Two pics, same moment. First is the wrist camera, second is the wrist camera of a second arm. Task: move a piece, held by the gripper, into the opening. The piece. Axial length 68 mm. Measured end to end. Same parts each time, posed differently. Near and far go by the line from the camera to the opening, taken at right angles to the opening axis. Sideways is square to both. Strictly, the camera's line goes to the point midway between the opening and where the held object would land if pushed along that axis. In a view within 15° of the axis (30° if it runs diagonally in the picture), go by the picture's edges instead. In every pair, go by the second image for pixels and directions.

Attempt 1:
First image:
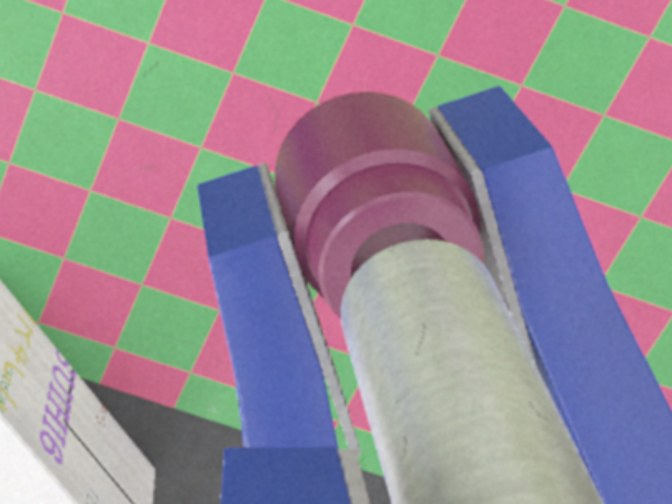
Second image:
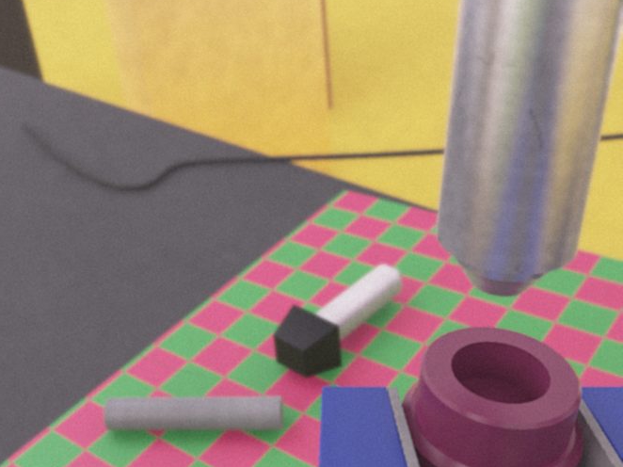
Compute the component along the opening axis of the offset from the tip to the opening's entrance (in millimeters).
9.0 mm

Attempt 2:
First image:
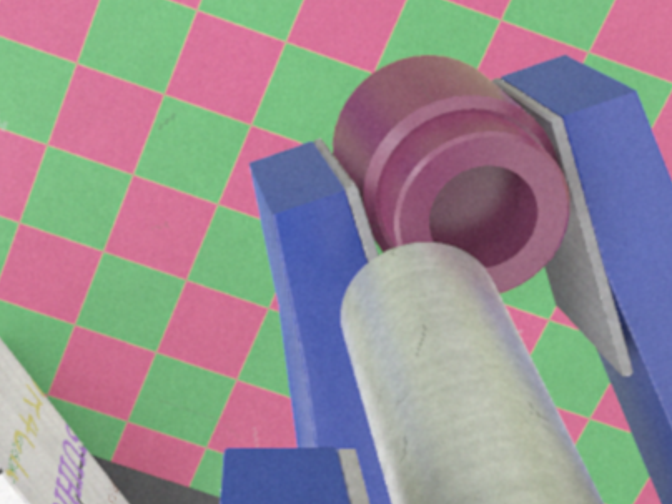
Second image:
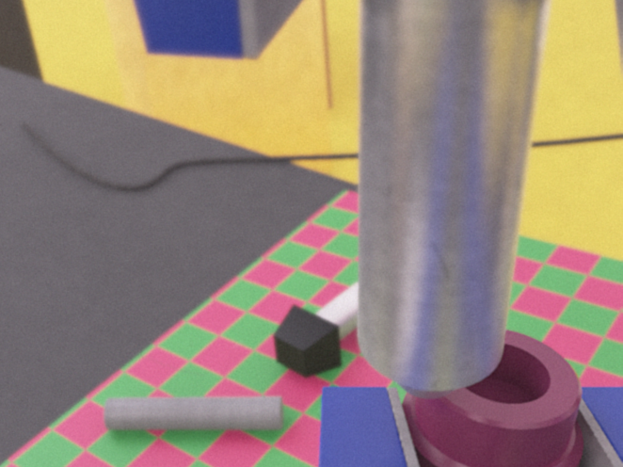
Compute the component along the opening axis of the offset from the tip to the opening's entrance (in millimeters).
1.8 mm

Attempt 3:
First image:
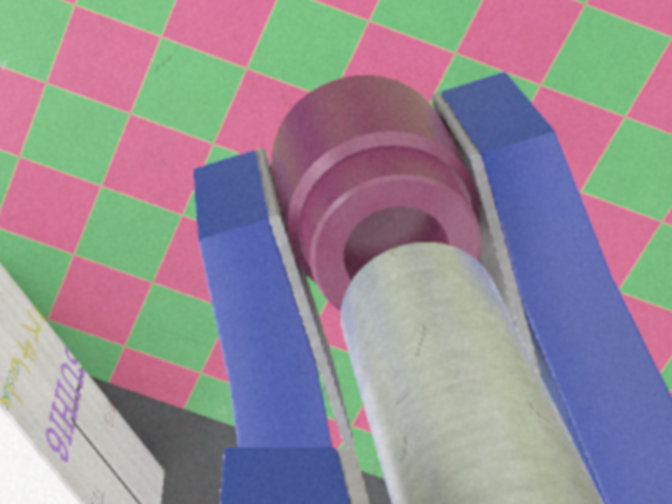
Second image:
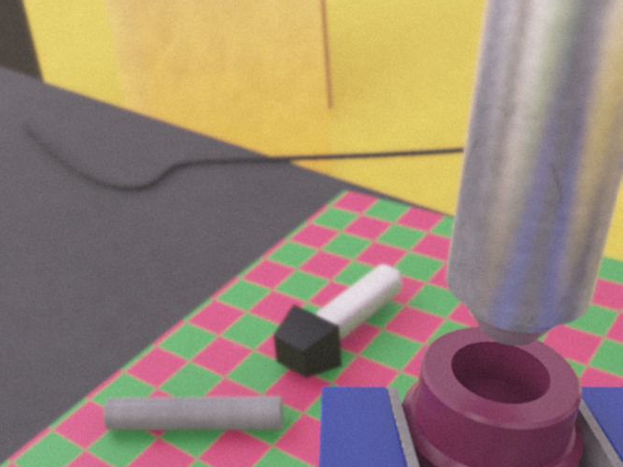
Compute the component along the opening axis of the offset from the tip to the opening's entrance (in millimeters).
5.9 mm

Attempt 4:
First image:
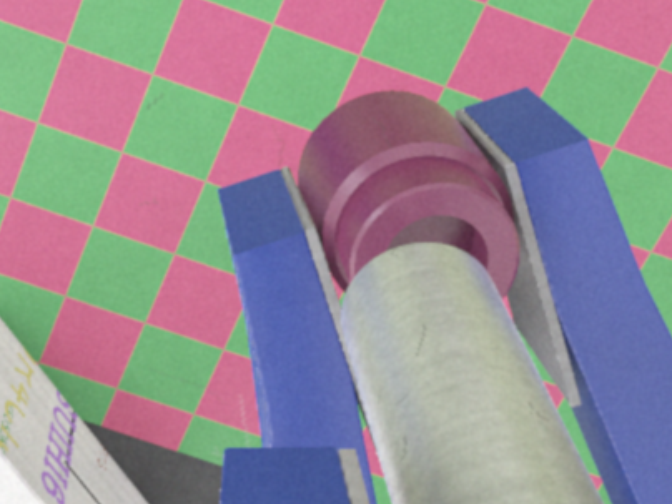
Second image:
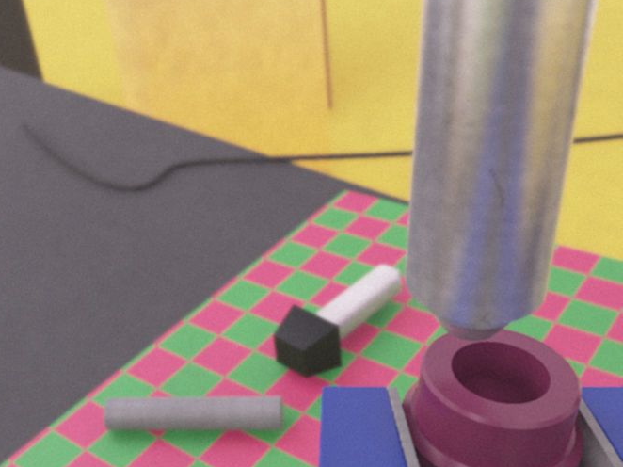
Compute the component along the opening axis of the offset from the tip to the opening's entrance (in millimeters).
5.2 mm
